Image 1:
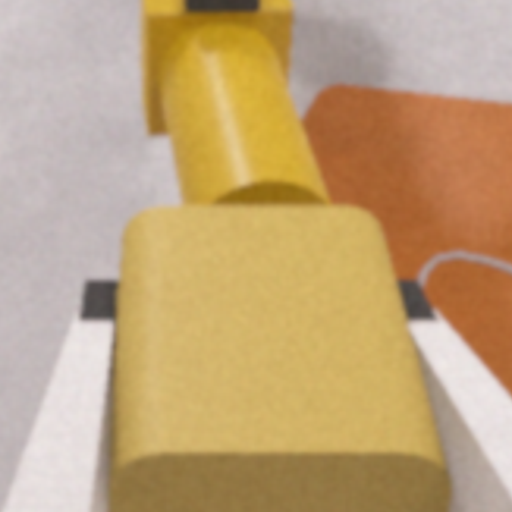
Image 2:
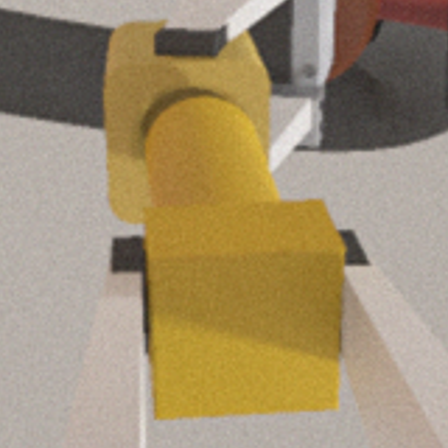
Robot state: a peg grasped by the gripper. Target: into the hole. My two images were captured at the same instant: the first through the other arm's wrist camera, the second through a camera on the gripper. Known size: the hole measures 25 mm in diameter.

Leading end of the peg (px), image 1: (263, 240)
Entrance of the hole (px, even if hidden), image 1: (254, 301)
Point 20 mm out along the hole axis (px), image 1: (245, 224)
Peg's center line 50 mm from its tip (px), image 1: (220, 81)
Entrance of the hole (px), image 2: (191, 140)
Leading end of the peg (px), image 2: (201, 149)
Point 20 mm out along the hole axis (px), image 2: (195, 171)
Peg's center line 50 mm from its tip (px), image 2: (231, 271)
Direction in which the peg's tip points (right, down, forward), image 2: [-0.04, -0.33, 0.94]
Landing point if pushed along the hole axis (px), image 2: (198, 130)
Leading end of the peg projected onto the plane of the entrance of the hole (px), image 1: (270, 293)

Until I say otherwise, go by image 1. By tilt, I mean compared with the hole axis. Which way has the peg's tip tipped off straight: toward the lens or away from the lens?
Away from the lens, by 3°.

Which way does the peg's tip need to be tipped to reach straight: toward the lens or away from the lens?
Toward the lens, by 3°.

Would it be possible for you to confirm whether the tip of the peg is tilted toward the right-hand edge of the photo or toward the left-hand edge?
It is tilted toward the right-hand edge.
